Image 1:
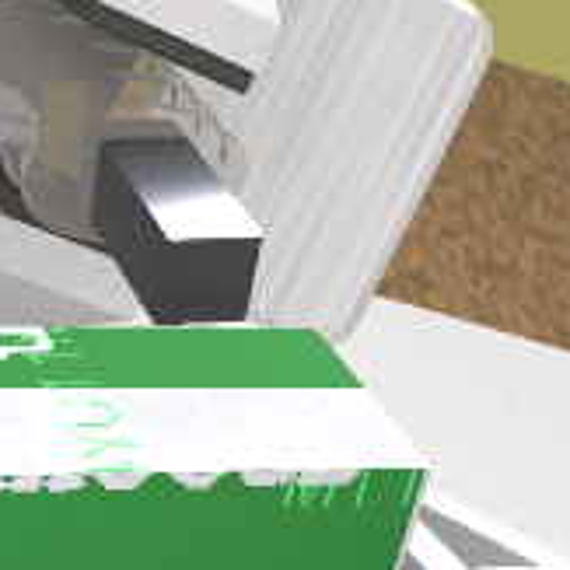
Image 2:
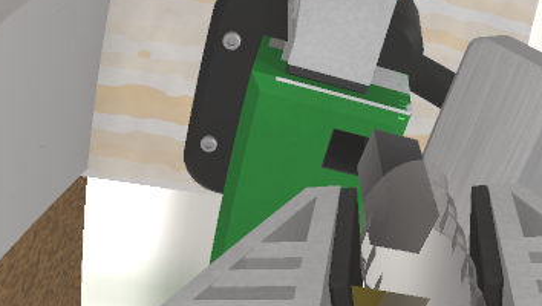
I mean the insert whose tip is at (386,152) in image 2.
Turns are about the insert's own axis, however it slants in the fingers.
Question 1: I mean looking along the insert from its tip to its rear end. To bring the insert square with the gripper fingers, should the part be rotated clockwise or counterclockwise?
clockwise
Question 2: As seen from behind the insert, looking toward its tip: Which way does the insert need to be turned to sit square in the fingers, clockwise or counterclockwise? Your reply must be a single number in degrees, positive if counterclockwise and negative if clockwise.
24
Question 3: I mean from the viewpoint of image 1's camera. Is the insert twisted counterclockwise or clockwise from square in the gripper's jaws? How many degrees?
24° counterclockwise
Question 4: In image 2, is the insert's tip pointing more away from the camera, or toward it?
away
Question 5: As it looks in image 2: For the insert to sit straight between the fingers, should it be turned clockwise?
no
